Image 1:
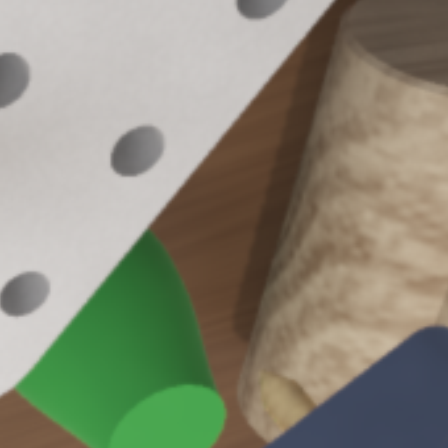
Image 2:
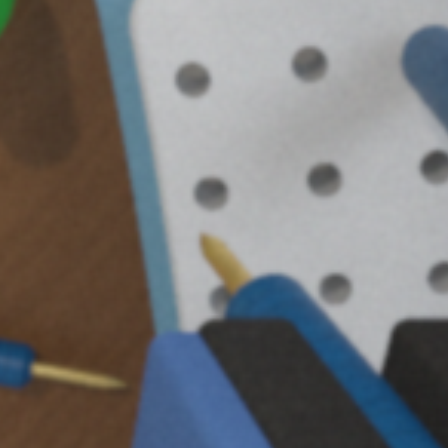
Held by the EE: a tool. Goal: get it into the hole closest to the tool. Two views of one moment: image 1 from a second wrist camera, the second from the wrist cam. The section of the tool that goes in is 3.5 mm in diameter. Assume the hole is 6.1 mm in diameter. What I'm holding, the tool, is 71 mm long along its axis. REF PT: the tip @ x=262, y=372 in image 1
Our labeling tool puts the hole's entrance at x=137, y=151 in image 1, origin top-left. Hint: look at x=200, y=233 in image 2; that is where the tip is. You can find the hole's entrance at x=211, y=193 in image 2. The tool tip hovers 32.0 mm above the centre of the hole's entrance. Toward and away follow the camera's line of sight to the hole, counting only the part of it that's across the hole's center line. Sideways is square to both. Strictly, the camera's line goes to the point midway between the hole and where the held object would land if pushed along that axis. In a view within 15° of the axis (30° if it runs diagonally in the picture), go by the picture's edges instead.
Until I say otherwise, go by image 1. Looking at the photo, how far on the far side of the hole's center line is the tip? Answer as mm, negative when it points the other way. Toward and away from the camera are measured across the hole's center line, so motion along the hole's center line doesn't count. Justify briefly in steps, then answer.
Image 1: tip at x=262, y=372, hole at x=137, y=151
Image 2: tip at x=200, y=233, hole at x=211, y=193
Let g be the gap along the axis, d the offset away from image 1's camera, and s the offset to the right in image 1
s ≈ -4.1 mm
In image 1 it looks 22.7 mm out along the axis: 0.66 g + 0.75 d + 0.01 s = 22.7
In image 2 it looks -1.4 mm across the axis (right is positive): -0.99 d - 0.14 s = -1.4
Solving: g = 32.2 mm, d = 2.0 mm
So: 2.0
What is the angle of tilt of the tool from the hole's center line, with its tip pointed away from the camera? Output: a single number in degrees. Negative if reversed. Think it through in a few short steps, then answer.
Tip at x=262, y=372
10 mm back along its center line: x=300, y=418
If it were straight, that would be at x=318, y=442
The difference has a component of 24.8 px closer to the camera
At about 7.23 px/mm, that's 24.8 / 7.23 = 3.4 mm
Its tail end leans asin(3.4 / 10) = 20° that way, so its tip points farther from the camera
So: 20
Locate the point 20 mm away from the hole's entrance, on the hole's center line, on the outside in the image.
x=228, y=258
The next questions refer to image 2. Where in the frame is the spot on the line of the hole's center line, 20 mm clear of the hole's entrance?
x=210, y=234
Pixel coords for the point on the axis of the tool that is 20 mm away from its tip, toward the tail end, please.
x=251, y=297
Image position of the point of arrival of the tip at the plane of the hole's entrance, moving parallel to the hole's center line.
x=203, y=168
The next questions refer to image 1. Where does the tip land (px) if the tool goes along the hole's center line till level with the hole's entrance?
x=114, y=188
